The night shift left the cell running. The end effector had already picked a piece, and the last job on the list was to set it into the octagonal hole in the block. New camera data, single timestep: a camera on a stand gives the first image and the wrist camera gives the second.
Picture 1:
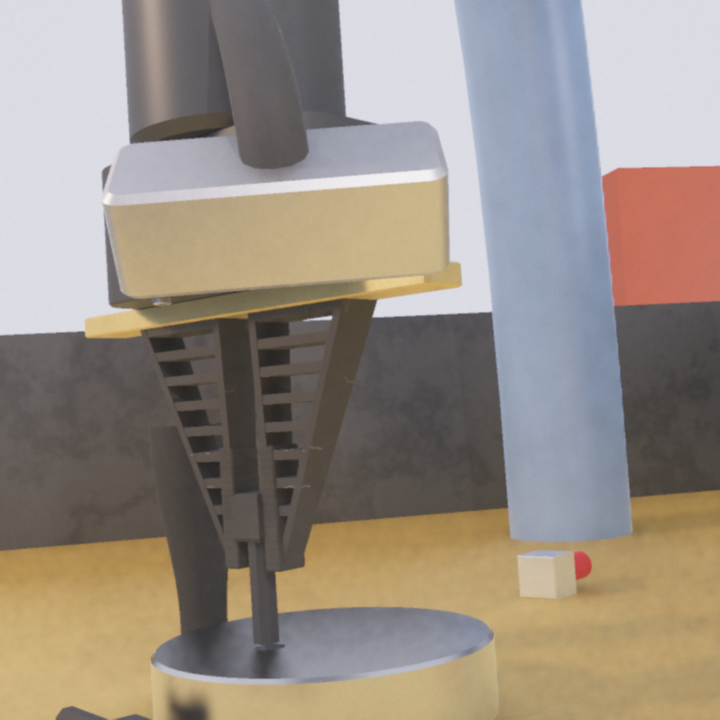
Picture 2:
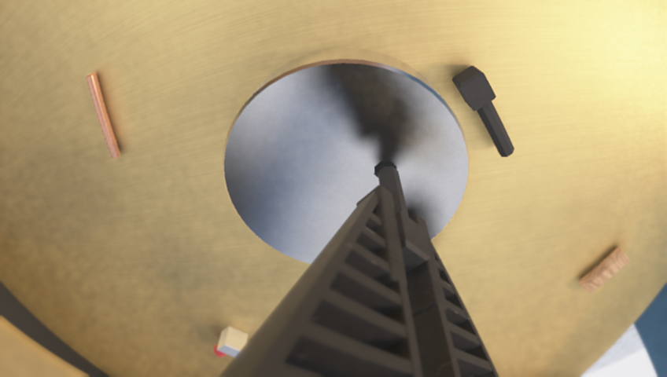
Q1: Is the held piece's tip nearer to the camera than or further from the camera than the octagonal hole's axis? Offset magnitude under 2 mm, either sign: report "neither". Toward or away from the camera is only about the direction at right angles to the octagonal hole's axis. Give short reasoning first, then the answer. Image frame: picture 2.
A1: Picture 2: tip at (388, 174), octagonal hole at (385, 170)
Picture 1: tip at (266, 641), octagonal hole at (270, 647)
Let g be the gap along the axis, d the offset away from picture 2's camera, and s the offset to the right in picture 2
s ≈ 0.7 mm
In picture 2 it looks 1.5 mm out along the axis: 0.55 g + 0.84 d = 1.5
In picture 1 it looks 1.3 mm out along the axis: 0.98 g + 0.2 d - 0.03 s = 1.3
Solving: g = 1.1 mm, d = 1.0 mm
Answer: neither
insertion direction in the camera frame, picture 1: [0.06, 1.00, -0.05]
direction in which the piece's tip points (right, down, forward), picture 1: [0.06, 1.00, -0.05]
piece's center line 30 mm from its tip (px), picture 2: (399, 237)
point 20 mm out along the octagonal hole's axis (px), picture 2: (392, 207)
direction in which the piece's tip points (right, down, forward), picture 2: [0.02, -0.60, 0.80]
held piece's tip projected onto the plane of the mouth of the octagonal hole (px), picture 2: (387, 172)
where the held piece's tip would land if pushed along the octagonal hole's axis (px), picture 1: (267, 646)
